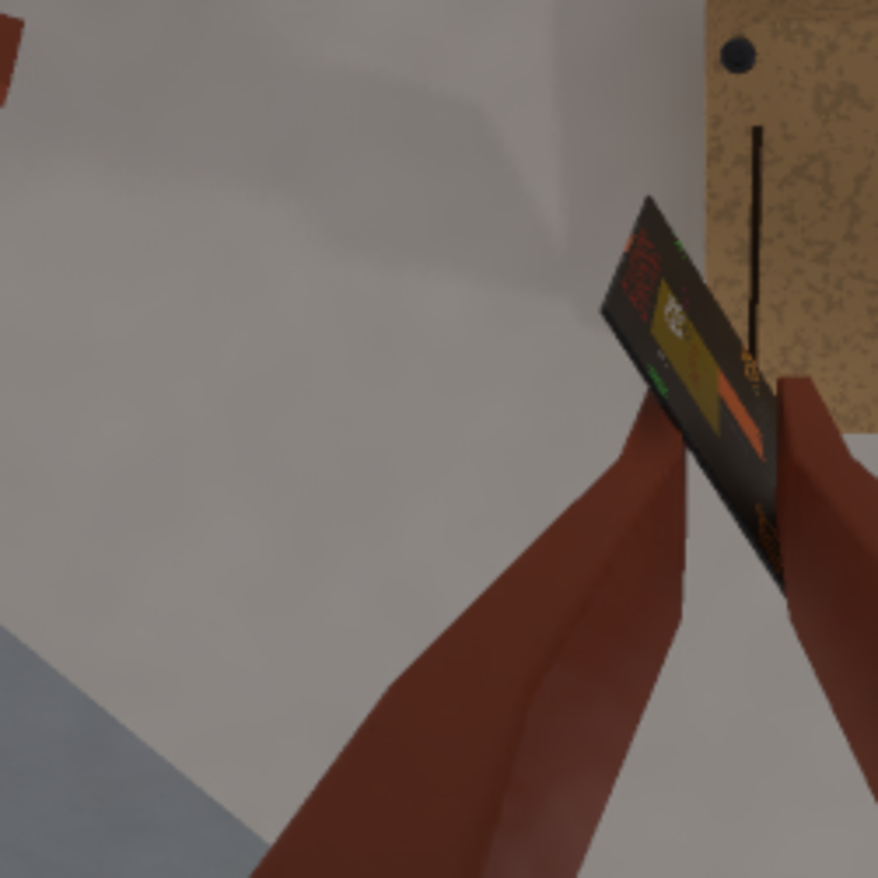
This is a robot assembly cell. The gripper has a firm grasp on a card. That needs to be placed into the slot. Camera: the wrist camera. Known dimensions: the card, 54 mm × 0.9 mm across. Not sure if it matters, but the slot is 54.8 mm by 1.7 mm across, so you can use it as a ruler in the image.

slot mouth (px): (754, 267)
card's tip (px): (729, 326)
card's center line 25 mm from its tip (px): (731, 365)
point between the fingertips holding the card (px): (731, 448)
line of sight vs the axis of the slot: 26.8 deg
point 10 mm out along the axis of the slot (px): (756, 292)
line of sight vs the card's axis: 13.9 deg
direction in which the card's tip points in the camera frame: [0.00, -0.24, 0.97]
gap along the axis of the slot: 16.5 mm
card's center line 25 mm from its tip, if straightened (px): (733, 404)
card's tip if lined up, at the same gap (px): (758, 309)
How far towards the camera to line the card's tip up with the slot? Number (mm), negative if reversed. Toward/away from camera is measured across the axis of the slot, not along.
+3.0
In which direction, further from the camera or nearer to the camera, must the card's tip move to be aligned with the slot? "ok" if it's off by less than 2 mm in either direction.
nearer
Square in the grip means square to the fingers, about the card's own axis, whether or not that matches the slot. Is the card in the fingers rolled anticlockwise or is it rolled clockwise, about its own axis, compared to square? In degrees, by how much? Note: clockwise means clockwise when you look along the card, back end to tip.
31.3 deg anticlockwise
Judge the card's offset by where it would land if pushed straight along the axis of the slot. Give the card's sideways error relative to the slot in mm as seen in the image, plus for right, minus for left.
-5.2 mm
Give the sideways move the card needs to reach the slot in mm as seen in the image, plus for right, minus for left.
+5.2 mm
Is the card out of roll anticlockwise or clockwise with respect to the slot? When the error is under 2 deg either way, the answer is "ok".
anticlockwise
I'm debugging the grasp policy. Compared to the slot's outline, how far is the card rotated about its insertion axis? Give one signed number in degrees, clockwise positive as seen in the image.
-31.3°
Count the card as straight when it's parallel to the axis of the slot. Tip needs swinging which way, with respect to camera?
Toward the camera.
